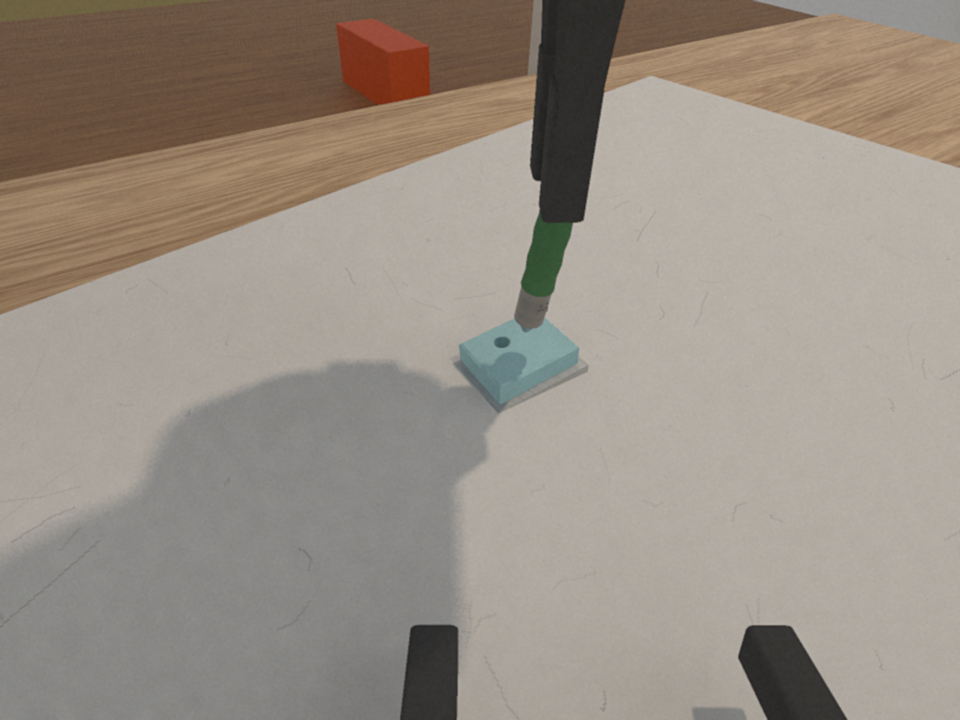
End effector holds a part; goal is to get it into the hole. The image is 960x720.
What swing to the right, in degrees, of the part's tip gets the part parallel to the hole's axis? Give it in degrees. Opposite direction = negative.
10
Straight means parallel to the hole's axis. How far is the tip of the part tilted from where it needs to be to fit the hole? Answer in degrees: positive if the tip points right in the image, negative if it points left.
-10°
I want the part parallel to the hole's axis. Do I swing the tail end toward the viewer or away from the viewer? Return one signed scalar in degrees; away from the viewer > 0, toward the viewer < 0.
3
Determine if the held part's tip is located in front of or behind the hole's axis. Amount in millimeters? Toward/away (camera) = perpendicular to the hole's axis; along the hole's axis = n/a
in front, 5.3 mm
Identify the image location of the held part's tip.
(525, 329)
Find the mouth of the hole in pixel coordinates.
(501, 341)
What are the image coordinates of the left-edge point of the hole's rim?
(493, 341)
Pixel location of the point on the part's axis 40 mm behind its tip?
(551, 234)
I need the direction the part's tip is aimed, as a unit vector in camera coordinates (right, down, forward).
[-0.13, 0.64, 0.76]
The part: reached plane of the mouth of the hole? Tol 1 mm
no
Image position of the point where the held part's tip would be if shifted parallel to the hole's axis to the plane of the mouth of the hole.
(525, 352)
